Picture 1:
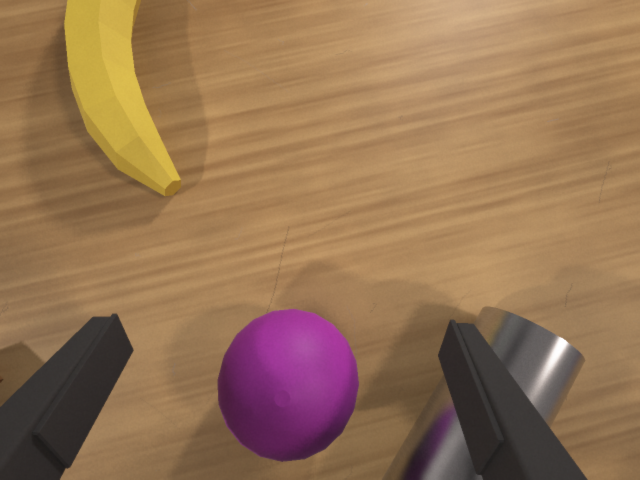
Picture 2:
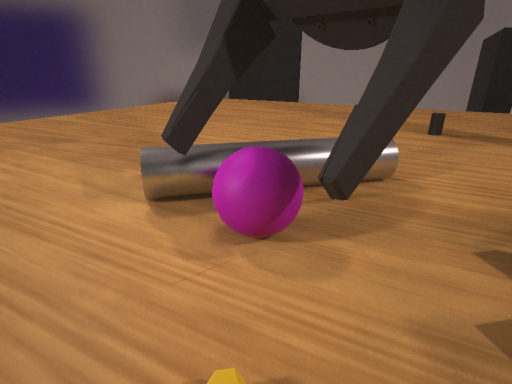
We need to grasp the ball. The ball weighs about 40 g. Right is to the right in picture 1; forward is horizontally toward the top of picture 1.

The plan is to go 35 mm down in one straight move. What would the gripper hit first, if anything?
The solid steel rod
